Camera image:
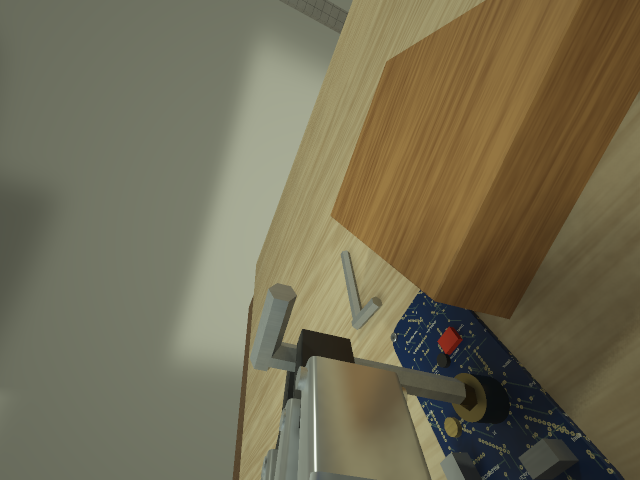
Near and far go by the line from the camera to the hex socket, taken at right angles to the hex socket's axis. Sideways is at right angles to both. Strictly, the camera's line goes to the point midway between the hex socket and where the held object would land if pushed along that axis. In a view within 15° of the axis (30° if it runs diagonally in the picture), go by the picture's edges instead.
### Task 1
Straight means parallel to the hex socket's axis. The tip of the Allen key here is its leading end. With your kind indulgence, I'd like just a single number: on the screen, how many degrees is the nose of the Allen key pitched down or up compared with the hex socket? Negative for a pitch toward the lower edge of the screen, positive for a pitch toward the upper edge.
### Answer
-4°
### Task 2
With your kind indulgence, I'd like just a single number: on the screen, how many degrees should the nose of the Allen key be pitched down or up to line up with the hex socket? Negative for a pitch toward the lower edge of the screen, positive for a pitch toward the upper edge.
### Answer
+4°
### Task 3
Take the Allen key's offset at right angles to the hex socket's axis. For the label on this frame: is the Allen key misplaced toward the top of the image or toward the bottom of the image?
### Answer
Top
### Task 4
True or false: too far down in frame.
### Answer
False
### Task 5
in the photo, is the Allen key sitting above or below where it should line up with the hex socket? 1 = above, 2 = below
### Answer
1
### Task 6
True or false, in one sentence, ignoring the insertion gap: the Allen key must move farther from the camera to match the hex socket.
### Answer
False, it must not move farther from the camera.
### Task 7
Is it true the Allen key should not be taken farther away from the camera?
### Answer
Yes
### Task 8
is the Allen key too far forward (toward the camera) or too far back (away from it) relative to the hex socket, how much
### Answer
too far back, 0.7 mm
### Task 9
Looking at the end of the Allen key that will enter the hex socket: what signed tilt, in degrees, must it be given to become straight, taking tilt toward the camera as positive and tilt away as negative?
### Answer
-10°
